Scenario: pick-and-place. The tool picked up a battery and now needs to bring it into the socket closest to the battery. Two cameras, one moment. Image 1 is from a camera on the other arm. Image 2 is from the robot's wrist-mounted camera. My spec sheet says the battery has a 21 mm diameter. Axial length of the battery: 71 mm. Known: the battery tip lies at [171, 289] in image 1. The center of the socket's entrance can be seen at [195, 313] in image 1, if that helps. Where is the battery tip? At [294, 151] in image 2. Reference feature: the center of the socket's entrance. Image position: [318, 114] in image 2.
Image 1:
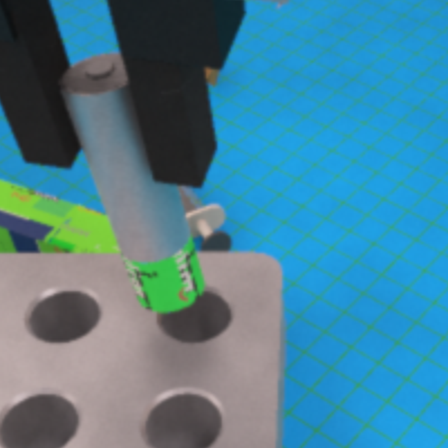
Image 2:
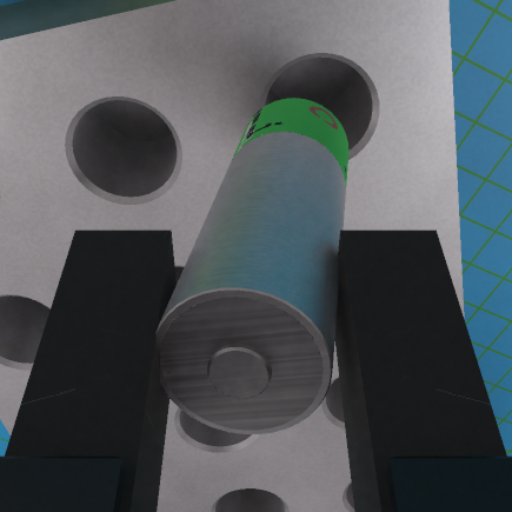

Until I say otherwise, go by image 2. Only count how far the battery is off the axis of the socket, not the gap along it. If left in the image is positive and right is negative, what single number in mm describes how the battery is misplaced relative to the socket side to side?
+5.7 mm
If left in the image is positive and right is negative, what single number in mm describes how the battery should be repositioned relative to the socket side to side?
-5.7 mm
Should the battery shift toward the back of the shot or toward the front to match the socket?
Toward the front
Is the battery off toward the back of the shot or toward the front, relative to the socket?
Toward the back
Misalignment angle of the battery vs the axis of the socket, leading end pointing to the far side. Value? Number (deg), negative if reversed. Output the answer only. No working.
5.7
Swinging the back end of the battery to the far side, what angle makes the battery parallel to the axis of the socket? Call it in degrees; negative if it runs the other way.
5.7
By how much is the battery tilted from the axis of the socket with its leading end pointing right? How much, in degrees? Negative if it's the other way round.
6.6
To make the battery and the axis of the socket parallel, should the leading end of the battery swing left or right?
left
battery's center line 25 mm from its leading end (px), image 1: [149, 223]
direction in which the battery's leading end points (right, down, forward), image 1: [0.11, 0.66, 0.75]
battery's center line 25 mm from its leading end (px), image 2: [281, 204]
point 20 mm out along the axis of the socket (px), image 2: [325, 156]
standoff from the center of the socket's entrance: 0.0123 m
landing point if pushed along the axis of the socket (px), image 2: [292, 125]
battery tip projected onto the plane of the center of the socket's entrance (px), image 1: [177, 316]
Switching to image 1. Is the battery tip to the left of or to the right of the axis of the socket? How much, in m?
0.0059 m left
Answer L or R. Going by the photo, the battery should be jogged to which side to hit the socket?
R
